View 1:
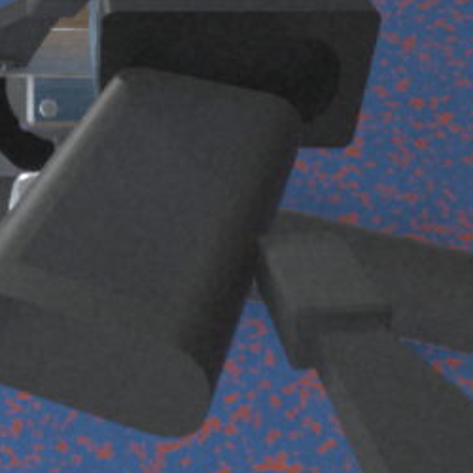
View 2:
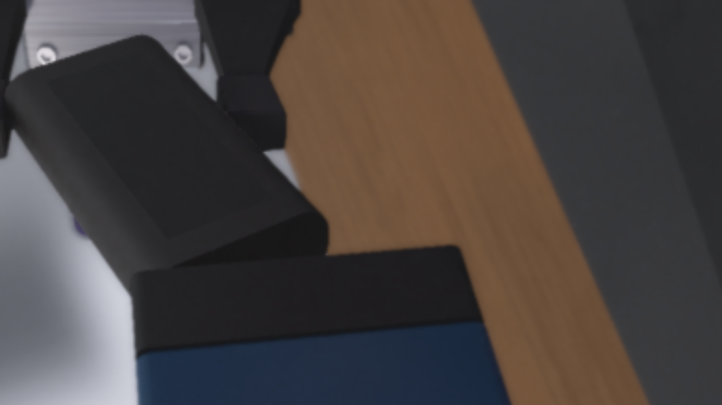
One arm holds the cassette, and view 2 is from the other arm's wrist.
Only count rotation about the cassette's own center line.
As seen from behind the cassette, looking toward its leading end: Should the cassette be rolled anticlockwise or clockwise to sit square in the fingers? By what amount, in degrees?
Anticlockwise, 5°
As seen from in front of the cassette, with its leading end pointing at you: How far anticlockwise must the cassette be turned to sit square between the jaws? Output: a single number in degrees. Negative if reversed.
-5
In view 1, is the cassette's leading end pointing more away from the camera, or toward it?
Away
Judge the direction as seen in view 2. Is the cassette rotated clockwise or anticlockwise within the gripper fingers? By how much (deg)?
Anticlockwise, 5°
